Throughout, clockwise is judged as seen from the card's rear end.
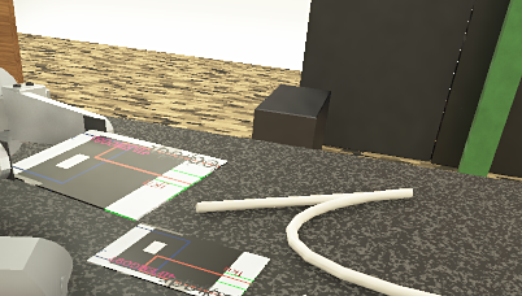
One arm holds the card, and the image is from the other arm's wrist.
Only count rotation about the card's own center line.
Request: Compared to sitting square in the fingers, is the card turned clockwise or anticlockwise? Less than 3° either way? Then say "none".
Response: clockwise

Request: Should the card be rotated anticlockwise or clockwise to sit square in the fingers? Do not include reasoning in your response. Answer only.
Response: anticlockwise
